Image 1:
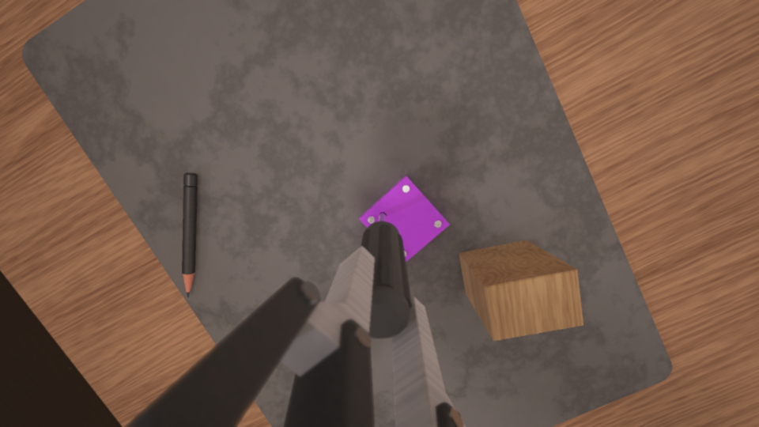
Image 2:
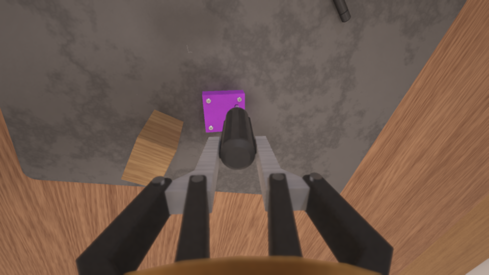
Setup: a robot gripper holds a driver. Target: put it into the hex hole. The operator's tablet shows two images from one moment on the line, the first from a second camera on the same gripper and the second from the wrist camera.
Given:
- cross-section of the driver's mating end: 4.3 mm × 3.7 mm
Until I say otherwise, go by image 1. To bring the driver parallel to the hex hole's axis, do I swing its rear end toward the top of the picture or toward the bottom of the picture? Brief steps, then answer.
Tip at (382, 215)
50 mm back along its center line: (381, 250)
If it were straight, that would be at (380, 235)
The difference has a component of 16.1 px toward the bottom of the picture
At about 2.05 px/mm, that's 16.1 / 2.05 = 7.9 mm
Its rear end leans asin(7.9 / 50) = 9° that way, so its tip points toward the top of the picture
Answer: up

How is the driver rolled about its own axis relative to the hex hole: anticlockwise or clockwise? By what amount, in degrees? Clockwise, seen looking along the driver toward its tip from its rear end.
Can't tell exactly from this view: somewhere between 29° clockwise and 7° anticlockwise. A closer look or another angle would help.

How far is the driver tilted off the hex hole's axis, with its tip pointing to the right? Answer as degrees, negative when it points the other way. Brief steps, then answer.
Tip at (382, 215)
50 mm back along its center line: (381, 250)
If it were straight, that would be at (380, 235)
The difference has a component of 1.4 px to the right
At about 2.11 px/mm, that's 1.4 / 2.11 = 0.7 mm
Its rear end leans asin(0.7 / 50) = 1° that way, so its tip points to the left
Answer: -1
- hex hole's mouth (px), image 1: (382, 215)
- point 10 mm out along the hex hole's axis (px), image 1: (382, 218)
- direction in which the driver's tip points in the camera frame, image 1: [0.02, -0.33, 0.95]
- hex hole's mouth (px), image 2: (236, 106)
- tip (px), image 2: (236, 106)
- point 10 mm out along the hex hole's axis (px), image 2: (237, 110)
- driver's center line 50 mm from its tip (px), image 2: (237, 124)
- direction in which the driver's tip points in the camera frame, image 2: [-0.04, -0.42, 0.91]

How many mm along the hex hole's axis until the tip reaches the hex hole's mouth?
Can't tell exactly at this size: probably 0 to 10 mm. A closer look would help.
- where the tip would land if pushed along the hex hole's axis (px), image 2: (236, 106)
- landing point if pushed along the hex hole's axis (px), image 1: (382, 215)
